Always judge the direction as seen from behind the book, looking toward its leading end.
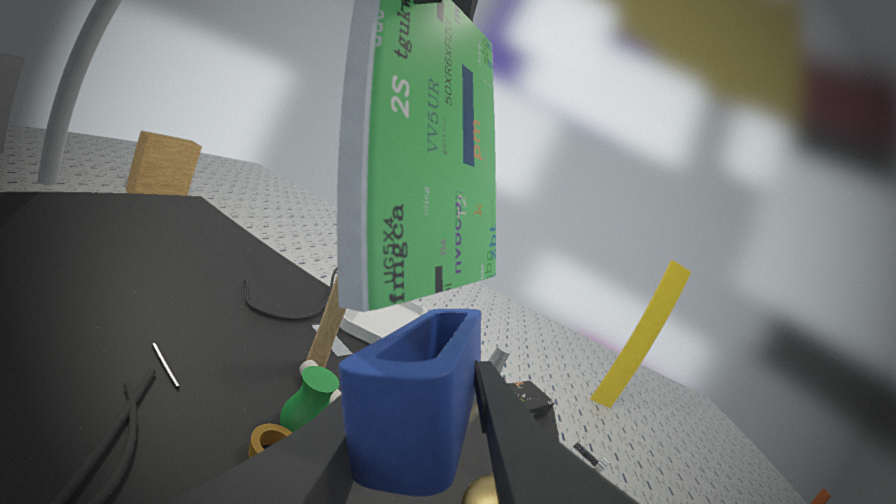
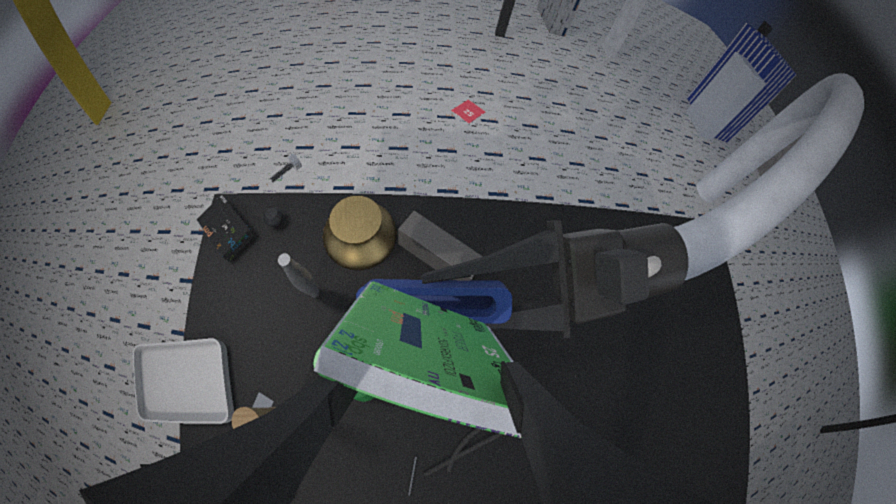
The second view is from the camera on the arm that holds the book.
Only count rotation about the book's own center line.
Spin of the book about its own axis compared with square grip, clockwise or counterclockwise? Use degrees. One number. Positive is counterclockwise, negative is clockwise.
-22
